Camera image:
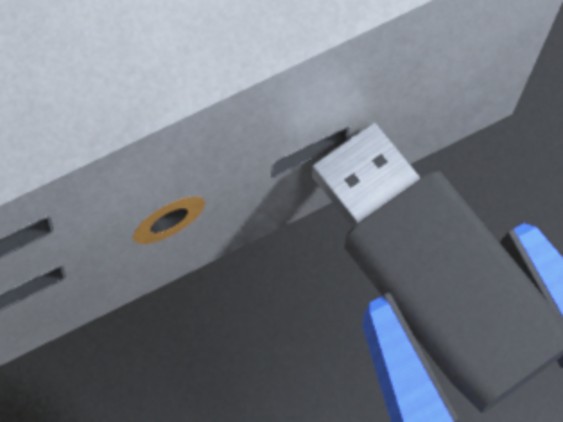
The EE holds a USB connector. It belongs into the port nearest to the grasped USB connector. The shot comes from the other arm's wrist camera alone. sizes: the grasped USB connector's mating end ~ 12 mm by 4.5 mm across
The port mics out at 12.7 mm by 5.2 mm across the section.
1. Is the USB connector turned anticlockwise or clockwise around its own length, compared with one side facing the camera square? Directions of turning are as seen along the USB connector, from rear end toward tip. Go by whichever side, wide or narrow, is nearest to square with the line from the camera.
clockwise
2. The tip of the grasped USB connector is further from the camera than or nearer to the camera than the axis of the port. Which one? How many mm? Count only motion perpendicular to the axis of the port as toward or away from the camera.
further, 1 mm
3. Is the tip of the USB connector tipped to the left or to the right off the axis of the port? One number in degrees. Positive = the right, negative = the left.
-8
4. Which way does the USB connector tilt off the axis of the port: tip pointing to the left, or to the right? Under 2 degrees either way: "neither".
left
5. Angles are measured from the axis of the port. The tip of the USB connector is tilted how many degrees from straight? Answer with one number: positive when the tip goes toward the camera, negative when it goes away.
+2°
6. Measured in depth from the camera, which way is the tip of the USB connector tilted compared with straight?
Toward the camera
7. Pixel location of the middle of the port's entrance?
(310, 152)
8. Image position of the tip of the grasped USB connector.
(342, 149)
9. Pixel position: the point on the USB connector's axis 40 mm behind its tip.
(504, 349)
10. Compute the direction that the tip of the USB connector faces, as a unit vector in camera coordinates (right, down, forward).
[-0.58, -0.78, 0.21]
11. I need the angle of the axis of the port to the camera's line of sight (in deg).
70 degrees
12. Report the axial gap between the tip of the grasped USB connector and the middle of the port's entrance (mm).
2 mm
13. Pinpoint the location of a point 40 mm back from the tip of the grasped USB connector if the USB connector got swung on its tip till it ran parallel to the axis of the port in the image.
(473, 368)
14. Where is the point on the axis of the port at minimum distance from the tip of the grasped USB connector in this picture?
(316, 162)
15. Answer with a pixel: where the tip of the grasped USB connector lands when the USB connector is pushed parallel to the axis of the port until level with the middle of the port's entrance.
(336, 139)
